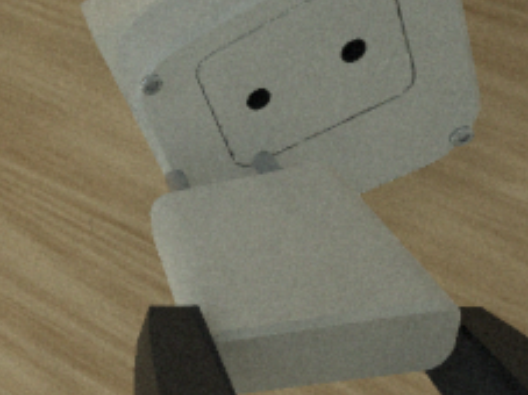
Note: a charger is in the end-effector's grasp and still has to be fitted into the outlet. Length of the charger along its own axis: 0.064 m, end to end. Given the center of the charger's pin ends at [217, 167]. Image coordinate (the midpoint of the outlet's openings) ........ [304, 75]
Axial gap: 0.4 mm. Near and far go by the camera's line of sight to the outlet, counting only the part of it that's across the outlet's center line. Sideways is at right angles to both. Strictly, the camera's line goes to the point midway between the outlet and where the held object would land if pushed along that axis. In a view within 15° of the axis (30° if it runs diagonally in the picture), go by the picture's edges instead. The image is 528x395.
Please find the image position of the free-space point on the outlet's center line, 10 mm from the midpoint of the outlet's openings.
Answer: [324, 93]
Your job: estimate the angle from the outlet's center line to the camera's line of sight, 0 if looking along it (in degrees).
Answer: 31
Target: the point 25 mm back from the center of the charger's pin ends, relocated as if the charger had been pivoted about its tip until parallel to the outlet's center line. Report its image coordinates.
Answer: [252, 225]
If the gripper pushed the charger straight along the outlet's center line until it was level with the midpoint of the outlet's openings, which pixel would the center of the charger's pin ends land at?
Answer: [217, 167]
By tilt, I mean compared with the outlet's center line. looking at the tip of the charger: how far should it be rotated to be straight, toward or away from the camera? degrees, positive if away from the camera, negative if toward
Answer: -2°
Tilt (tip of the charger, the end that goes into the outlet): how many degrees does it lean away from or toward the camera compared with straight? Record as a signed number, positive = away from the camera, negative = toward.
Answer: 2°
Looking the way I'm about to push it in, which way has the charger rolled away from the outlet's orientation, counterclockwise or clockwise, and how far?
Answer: Clockwise, 17°.
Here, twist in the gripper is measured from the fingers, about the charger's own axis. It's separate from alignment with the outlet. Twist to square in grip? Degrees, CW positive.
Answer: +17°
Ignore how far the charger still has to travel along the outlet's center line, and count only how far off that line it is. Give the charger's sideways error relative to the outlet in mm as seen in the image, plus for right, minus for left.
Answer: -24.3 mm
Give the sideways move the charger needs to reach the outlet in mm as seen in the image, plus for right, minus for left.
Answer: +24.3 mm
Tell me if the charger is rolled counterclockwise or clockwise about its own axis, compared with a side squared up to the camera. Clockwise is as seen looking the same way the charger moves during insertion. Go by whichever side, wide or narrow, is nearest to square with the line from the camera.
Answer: Clockwise
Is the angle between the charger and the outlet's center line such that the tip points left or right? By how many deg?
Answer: 0°
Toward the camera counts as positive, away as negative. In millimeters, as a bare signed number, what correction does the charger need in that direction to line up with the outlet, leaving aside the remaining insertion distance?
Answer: 6.1
